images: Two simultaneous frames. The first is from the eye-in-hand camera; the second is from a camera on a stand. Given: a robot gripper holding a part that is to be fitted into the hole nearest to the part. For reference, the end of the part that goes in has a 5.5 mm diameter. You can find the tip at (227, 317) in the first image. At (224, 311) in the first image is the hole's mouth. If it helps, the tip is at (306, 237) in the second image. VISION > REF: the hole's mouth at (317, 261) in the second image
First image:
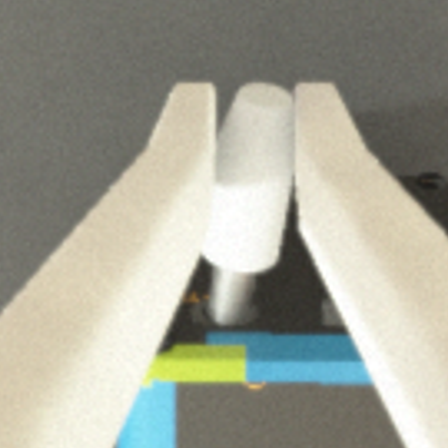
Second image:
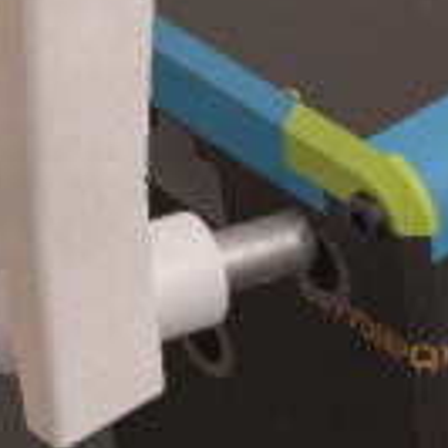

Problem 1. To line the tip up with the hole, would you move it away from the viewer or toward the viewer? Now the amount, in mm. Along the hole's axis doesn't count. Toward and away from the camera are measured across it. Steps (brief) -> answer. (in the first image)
The first image: tip at (227, 317), hole at (224, 311)
The second image: tip at (306, 237), hole at (317, 261)
Let g be the gap along the axis, d the offset away from the first image's camera, and s the offset to the right in the first image
s ≈ 0.4 mm
In the first image it looks -0.8 mm out along the axis: 0.89 g + 0.46 d = -0.8
In the second image it looks -2.3 mm across the axis (down is positive): 0.75 d - 0.67 s = -2.3
Solving: g = 0.5 mm, d = -2.7 mm
Final answer: 2.7 mm away

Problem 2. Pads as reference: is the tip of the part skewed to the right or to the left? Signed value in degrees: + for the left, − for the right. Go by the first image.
8

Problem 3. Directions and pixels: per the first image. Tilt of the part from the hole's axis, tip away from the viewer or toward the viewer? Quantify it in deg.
9° away

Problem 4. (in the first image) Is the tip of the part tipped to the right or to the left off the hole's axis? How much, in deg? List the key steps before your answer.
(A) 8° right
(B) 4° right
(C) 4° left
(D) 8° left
Tip at (227, 317)
30 mm back along its center line: (261, 121)
If it were straight, that would be at (226, 105)
The difference has a component of 34.3 px to the right
At about 7.91 px/mm, that's 34.3 / 7.91 = 4.3 mm
Its rear end leans asin(4.3 / 30) = 8° that way, so its tip points to the left
Final answer: D
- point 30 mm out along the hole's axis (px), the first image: (223, 102)
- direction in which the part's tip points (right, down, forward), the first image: [-0.14, 0.91, 0.40]
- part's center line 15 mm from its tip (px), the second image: (158, 280)
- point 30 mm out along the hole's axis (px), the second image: (47, 415)
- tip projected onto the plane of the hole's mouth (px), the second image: (311, 234)
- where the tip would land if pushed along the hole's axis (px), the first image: (227, 321)
